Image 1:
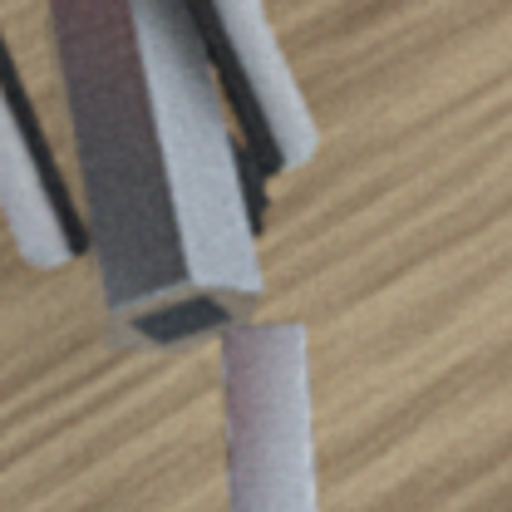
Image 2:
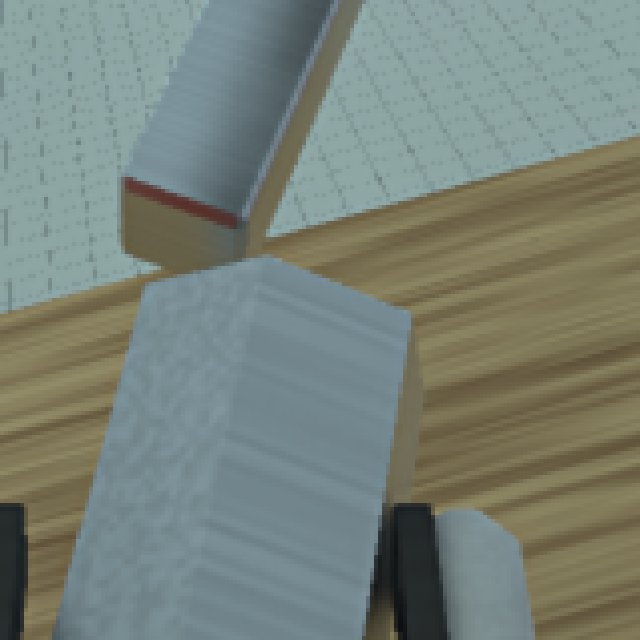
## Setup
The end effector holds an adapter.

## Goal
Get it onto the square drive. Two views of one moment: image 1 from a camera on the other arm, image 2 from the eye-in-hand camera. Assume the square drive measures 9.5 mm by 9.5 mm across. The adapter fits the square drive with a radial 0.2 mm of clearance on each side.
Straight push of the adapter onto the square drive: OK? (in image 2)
Not yet. Tilt the adapter's tail end 9° left, pivoting on its leading end. Turn it 20° counterclockwise, as seen from its tail end. Shift the adapter 9.2 mm left. Then slide it straight on.
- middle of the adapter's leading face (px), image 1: [182, 320]
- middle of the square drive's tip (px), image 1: [263, 336]
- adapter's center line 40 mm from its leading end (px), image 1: [120, 33]
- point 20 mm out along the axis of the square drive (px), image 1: [254, 180]
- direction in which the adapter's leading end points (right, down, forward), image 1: [0.21, 0.90, -0.38]
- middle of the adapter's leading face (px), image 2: [286, 336]
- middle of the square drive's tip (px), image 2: [177, 242]
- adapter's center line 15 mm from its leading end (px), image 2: [242, 557]
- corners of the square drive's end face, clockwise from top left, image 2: [123, 190], [234, 230], [231, 292], [124, 253]
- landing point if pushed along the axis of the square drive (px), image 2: [302, 297]
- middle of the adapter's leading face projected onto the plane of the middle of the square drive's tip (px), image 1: [183, 345]
